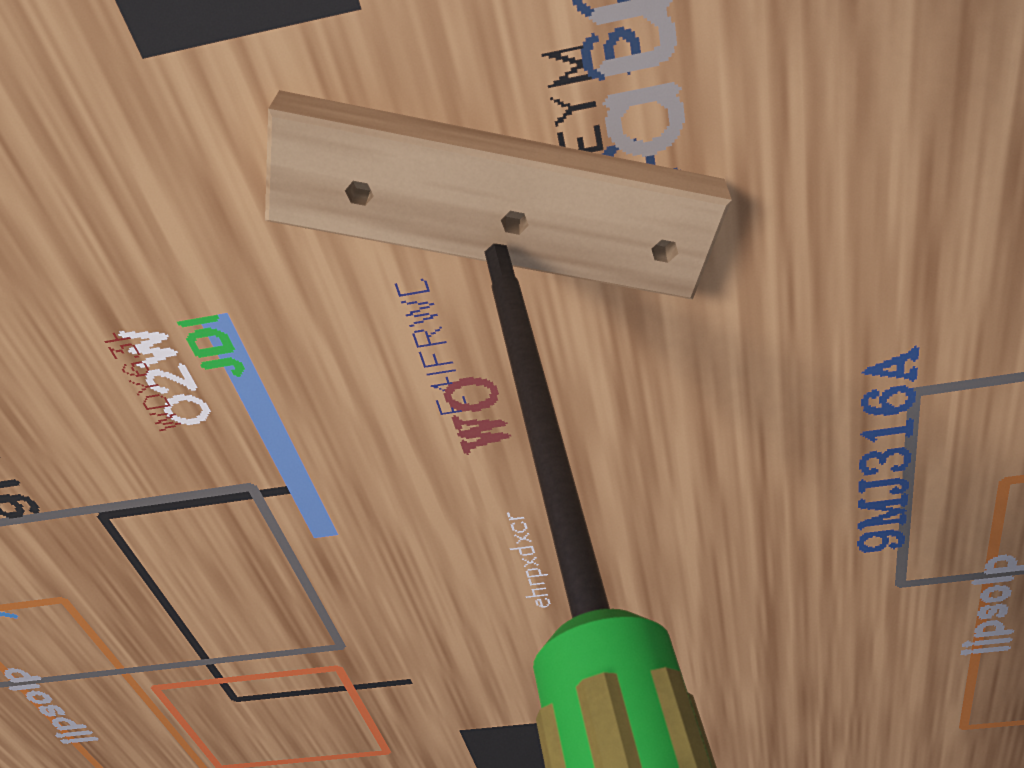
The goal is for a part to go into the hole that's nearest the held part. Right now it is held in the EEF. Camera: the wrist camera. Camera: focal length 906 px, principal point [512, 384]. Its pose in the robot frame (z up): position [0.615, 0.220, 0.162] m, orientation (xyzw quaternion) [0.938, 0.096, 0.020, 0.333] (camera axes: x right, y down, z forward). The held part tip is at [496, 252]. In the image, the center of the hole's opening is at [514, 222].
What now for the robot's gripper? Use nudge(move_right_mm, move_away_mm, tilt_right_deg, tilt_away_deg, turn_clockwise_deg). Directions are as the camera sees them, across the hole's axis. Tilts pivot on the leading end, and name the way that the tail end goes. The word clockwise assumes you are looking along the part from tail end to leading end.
nudge(3.1, -5.3, -12, -6, -6)
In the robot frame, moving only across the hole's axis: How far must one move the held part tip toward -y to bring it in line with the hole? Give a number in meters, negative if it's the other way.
-0.006
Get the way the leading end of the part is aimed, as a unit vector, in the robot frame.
[-0.21, 0.08, -0.97]
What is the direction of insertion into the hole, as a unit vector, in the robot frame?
[0.00, 0.00, -1.00]
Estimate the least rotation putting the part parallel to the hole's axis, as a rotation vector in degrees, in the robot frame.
[-4, -12, 0]
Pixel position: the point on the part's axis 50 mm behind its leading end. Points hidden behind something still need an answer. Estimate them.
[548, 450]
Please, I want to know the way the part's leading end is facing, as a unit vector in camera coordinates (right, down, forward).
[-0.17, -0.70, 0.69]
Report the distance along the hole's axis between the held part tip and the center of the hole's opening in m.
0.002 m
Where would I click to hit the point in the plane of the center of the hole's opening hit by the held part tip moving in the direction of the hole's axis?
[497, 246]
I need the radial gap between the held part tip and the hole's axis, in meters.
0.006 m
